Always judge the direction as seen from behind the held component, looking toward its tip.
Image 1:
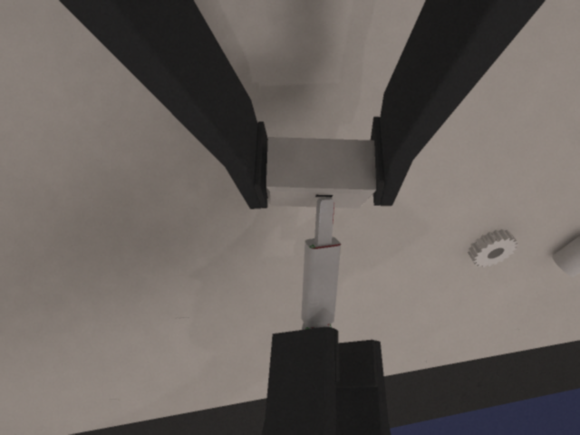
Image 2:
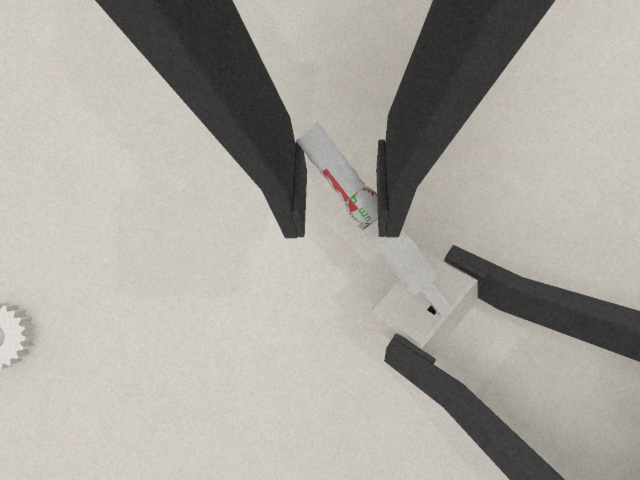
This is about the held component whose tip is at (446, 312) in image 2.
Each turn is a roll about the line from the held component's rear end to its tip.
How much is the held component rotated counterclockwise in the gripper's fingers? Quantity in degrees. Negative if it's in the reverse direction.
18
